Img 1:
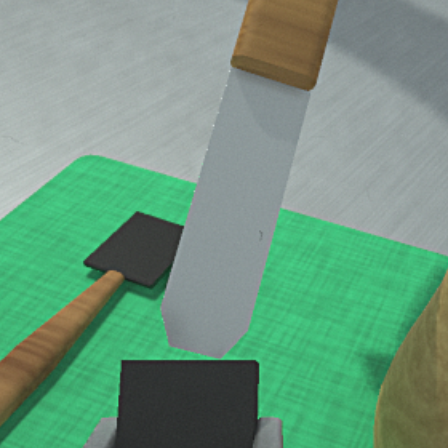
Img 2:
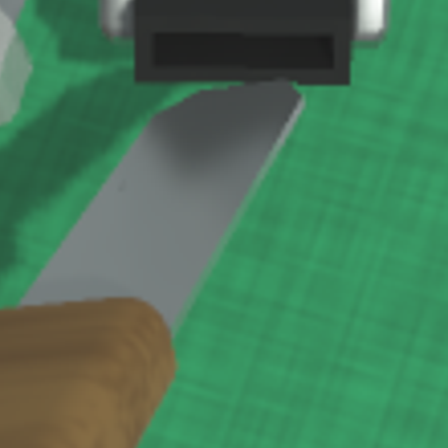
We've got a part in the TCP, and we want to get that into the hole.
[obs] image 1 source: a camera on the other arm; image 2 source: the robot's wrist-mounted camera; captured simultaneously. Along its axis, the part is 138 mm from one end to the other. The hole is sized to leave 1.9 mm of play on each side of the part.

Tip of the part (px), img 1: (194, 352)
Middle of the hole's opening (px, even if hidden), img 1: (191, 361)
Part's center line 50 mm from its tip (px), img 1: (250, 155)
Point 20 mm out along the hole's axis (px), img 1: (195, 275)
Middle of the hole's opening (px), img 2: (243, 50)
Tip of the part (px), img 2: (243, 86)
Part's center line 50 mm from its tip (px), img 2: (136, 253)
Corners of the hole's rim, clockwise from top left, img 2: (151, 32), (334, 34), (333, 69), (152, 67)
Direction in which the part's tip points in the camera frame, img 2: [0.22, -0.36, 0.91]
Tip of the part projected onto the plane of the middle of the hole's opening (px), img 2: (243, 79)
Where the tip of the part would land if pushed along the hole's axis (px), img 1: (194, 362)
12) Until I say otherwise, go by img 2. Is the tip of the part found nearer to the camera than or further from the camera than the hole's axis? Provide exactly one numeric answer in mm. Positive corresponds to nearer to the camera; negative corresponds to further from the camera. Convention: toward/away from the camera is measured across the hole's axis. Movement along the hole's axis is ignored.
-4.4
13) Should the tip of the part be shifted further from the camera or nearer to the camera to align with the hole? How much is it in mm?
Nearer, 4.4 mm
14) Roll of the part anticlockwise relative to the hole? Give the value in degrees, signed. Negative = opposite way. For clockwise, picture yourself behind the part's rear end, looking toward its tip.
14
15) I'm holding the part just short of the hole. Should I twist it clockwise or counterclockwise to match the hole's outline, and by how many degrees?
Clockwise, 14 degrees.
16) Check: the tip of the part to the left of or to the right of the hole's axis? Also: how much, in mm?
Right, 0.3 mm
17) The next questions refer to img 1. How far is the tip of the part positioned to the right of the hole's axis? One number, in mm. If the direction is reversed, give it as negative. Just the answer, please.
0.6
